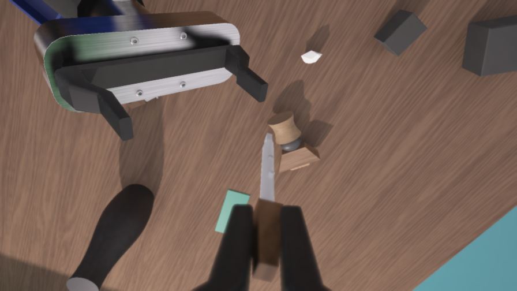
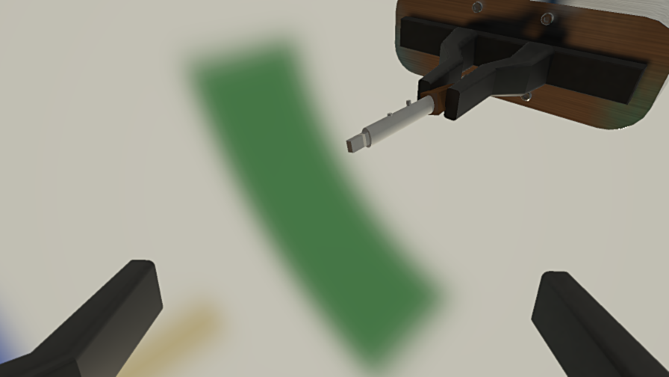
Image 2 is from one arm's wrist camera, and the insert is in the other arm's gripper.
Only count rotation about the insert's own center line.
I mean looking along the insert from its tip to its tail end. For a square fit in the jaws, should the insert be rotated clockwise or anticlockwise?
clockwise
